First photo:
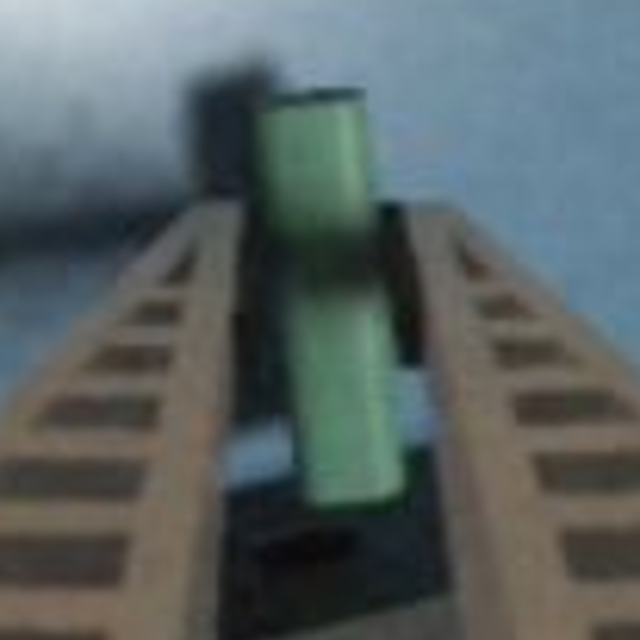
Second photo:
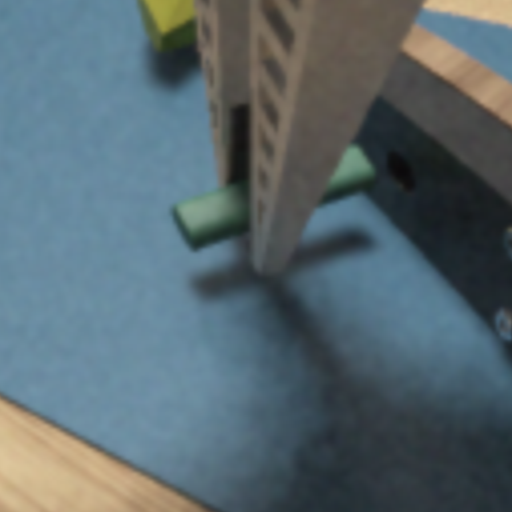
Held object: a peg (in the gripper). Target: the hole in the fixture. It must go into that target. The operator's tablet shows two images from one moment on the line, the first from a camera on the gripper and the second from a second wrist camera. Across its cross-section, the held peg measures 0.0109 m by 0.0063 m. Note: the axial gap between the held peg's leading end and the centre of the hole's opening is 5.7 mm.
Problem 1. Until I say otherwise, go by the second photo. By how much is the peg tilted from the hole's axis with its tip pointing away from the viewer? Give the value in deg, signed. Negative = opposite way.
3
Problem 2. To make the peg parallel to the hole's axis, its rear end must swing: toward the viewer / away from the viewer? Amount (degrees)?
Away, 3°
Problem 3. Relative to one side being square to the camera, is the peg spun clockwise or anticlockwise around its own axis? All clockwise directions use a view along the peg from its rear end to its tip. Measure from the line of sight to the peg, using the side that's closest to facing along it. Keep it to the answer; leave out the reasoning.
Anticlockwise
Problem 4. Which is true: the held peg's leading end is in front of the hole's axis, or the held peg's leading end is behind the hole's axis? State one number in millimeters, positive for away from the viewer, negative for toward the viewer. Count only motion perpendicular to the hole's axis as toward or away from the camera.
5
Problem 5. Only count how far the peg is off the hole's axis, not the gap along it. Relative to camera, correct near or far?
Near
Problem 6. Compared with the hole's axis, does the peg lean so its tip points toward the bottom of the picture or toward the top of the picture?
Up
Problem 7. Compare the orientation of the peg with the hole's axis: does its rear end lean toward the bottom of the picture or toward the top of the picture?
Down
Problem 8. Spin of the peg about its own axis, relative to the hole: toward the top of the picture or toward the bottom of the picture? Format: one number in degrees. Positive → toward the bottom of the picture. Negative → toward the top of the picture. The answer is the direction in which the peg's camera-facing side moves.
23
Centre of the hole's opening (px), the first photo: [302, 547]
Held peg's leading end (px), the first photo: [350, 487]
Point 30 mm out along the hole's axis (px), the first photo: [299, 271]
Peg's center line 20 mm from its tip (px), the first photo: [330, 305]
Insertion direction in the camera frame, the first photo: [0.02, 0.94, 0.33]
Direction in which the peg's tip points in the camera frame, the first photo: [0.12, 0.94, 0.31]
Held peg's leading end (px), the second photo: [363, 166]
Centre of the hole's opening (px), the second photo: [400, 171]
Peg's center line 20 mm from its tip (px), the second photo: [276, 195]
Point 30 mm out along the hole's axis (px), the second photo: [261, 203]
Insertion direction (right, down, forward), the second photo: [0.95, -0.29, 0.15]
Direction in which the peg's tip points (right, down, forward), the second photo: [0.91, -0.38, 0.17]
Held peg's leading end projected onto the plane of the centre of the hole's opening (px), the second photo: [387, 161]
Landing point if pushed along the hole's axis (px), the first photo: [350, 534]
